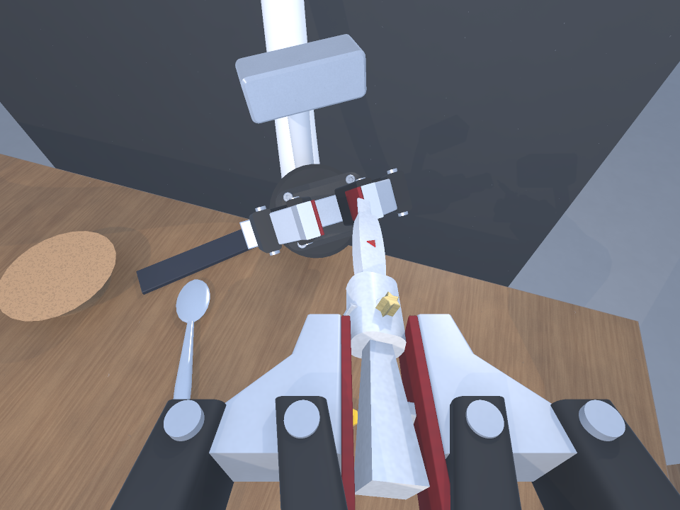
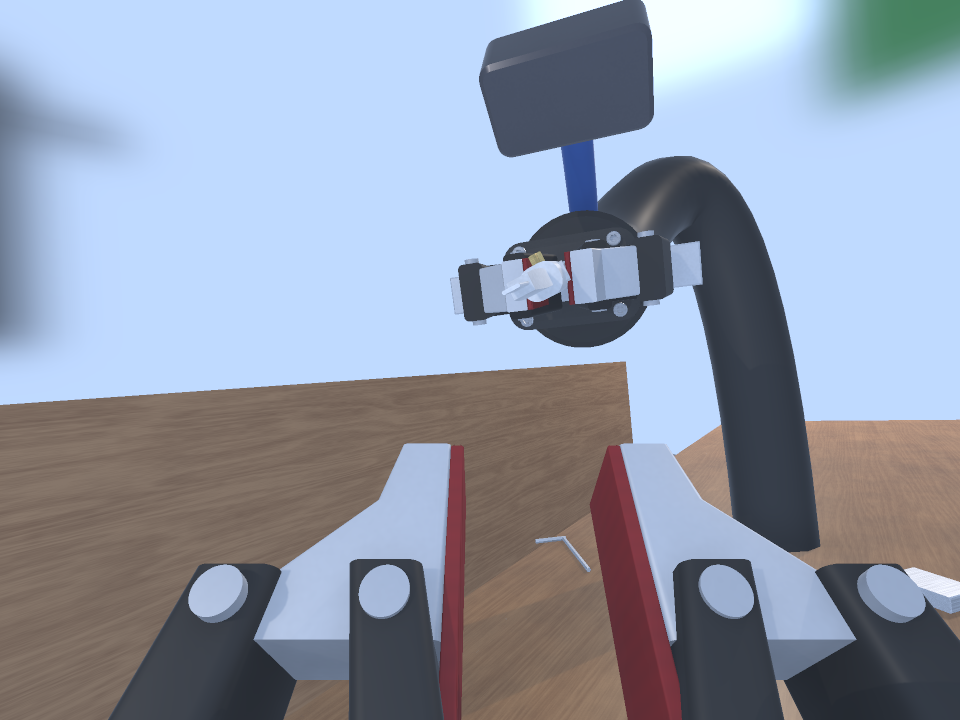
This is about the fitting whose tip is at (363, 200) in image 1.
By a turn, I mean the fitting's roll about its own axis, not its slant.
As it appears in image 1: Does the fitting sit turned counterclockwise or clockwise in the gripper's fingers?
Clockwise
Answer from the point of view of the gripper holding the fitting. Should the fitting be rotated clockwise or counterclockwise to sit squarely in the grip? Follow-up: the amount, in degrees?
Counterclockwise, 20 degrees
